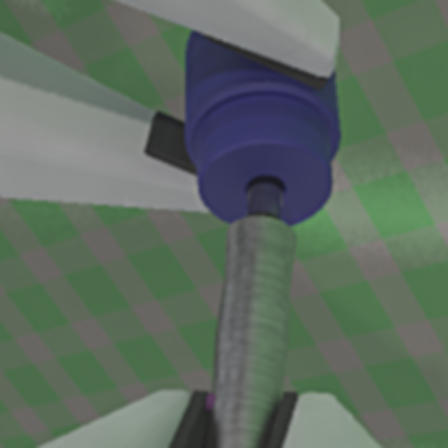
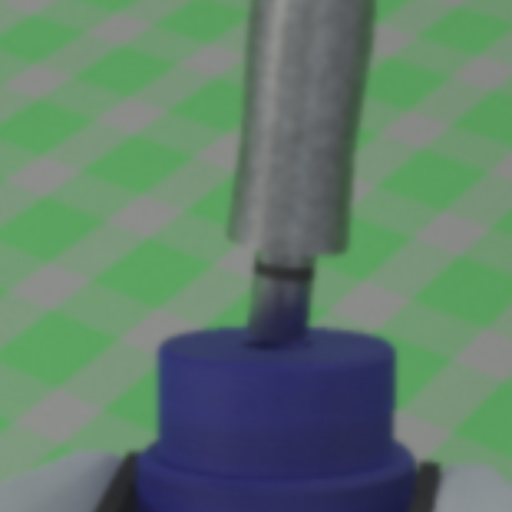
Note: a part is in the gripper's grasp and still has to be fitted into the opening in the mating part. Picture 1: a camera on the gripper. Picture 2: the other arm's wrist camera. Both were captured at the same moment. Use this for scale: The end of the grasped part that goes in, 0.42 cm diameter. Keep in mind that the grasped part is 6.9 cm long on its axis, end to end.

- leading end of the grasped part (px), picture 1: (265, 193)
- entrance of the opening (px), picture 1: (265, 189)
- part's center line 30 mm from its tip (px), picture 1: (245, 413)
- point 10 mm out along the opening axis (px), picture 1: (268, 253)
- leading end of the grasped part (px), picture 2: (277, 333)
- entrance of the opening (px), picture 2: (277, 343)
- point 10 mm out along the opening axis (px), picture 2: (277, 199)
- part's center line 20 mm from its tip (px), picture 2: (309, 42)
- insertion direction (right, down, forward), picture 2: [-0.02, 0.97, 0.23]
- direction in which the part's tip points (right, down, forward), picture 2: [-0.13, 0.95, 0.30]
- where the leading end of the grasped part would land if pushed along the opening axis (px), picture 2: (277, 343)
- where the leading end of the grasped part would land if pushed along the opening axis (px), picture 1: (265, 189)
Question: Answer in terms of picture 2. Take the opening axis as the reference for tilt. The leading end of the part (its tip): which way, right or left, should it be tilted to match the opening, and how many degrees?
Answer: Right, 6°
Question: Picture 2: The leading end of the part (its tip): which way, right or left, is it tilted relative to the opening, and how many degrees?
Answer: Left, 6°
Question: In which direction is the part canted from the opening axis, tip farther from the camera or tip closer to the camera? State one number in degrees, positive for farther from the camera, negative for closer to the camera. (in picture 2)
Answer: +5
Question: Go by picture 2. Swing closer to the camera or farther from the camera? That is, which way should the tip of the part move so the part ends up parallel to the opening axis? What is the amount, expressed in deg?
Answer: closer, 5°
